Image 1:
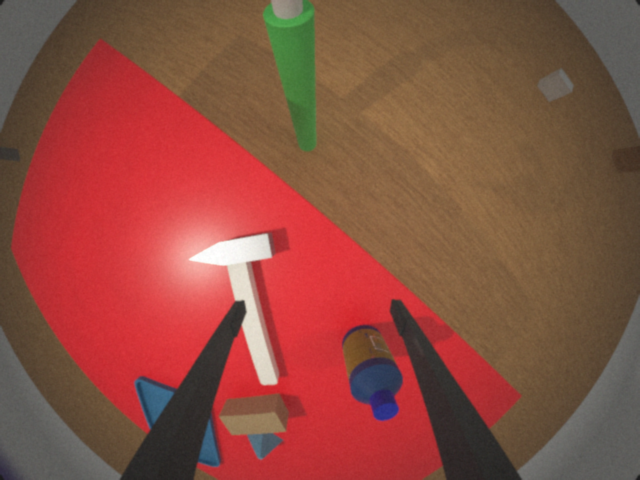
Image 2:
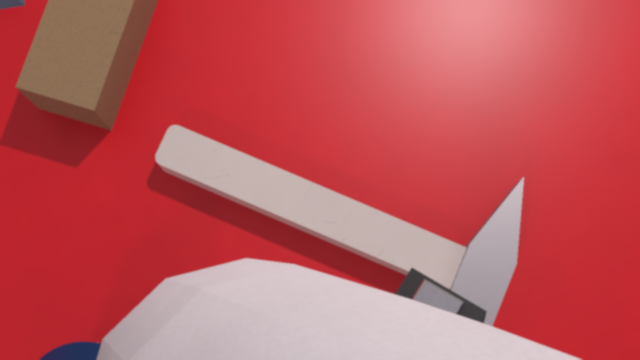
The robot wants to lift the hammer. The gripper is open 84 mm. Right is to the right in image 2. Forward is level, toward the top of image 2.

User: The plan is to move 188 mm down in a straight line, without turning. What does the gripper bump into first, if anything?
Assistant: Nothing
